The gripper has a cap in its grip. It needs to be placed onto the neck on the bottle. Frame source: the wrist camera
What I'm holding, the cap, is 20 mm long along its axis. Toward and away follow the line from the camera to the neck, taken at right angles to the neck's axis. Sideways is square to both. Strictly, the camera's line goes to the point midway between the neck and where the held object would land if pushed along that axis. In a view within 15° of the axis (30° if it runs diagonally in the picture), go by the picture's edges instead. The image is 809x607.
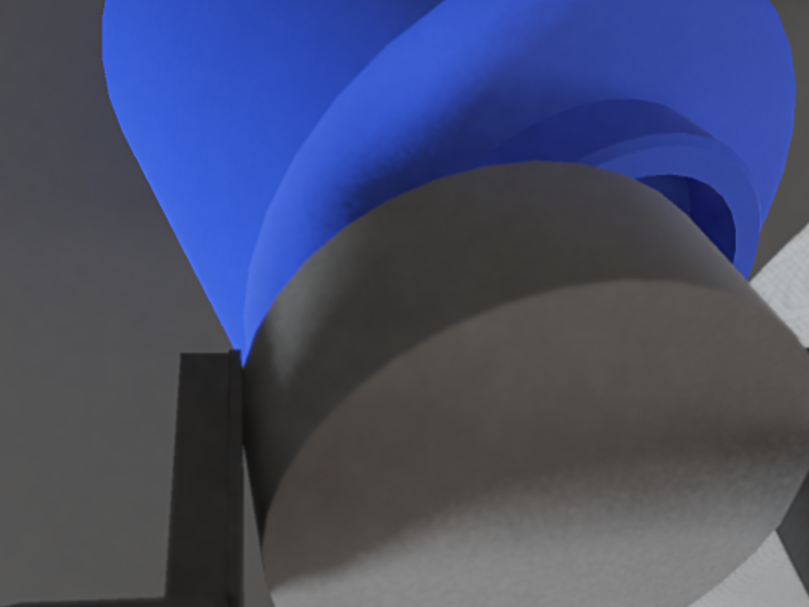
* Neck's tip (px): x=596, y=321
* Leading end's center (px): x=484, y=383
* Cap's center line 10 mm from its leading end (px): x=515, y=447
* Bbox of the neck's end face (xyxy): [423, 146, 759, 461]
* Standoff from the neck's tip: 6 mm
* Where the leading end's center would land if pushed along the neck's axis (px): x=458, y=349
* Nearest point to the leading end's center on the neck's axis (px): x=626, y=352
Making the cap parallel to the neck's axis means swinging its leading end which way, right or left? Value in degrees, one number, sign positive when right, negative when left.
-8
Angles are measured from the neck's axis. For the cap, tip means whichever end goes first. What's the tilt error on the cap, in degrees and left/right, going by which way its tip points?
8° right
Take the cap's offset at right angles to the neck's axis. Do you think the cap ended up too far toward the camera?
Yes
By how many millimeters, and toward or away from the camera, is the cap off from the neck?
13 mm toward the camera.
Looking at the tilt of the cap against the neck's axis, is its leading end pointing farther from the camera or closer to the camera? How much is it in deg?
10° farther
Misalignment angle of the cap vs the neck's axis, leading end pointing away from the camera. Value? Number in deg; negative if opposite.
10
